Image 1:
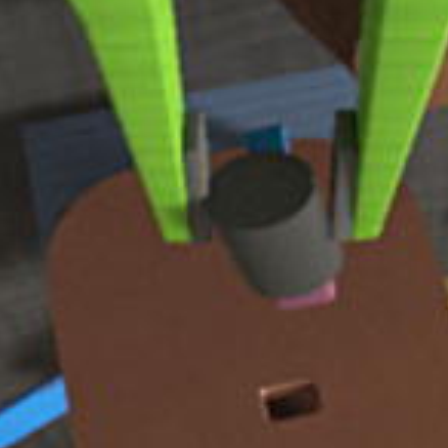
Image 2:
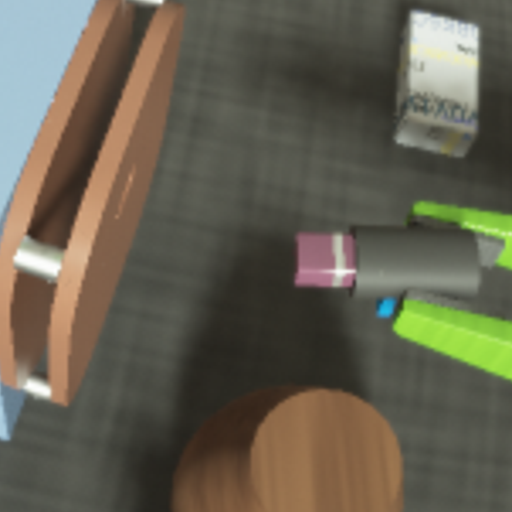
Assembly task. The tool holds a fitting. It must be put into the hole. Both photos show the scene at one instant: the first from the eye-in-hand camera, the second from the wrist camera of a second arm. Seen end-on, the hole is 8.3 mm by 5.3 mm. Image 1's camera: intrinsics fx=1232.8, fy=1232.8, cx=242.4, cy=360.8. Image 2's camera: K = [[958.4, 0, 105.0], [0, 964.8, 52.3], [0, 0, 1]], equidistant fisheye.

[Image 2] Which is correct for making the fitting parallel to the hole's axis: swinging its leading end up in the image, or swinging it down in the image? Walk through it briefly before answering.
Leading end at (296, 258)
30 mm back along its center line: (468, 263)
If it were straight, that would be at (461, 305)
The difference has a component of 41.9 px up in the image
At about 5.92 px/mm, that's 41.9 / 5.92 = 7.1 mm
Its tail end leans asin(7.1 / 30) = 14° that way, so its leading end points down in the image
Answer: up
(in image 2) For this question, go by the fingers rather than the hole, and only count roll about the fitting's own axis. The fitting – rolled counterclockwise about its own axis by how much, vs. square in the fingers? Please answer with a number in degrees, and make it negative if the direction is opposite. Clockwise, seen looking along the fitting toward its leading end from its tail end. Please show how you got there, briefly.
Across its leading end, its midline runs from (295, 239) to (296, 278)
Square in the fingers, that would run from (295, 241) to (296, 276)
So it's rolled about 7° counterclockwise
Answer: +7
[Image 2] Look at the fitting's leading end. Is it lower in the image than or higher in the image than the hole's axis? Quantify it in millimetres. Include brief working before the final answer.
Leading end at (296, 258), hole at (126, 191)
Gap along the axis ≈ 30.5 mm
Pushed straight in, it lands at (122, 206)
Its miss has a component of 15.7 px down in the image
Scale that way ≈ 5.97 px/mm
Offset = 15.7 / 5.97 = 2.6 mm
Answer: lower, 2.6 mm
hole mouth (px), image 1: (291, 400)
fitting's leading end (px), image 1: (303, 289)
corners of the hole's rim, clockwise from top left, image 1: (261, 391), (313, 380), (321, 410), (268, 421)
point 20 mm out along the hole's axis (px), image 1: (292, 341)
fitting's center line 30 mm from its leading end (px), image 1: (258, 192)
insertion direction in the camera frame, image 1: [0.03, 0.45, 0.89]
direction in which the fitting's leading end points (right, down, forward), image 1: [0.21, 0.31, 0.93]
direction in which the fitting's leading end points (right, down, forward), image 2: [-0.99, -0.05, 0.10]
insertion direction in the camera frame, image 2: [-0.95, -0.28, 0.15]
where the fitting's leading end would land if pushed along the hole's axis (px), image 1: (300, 387)
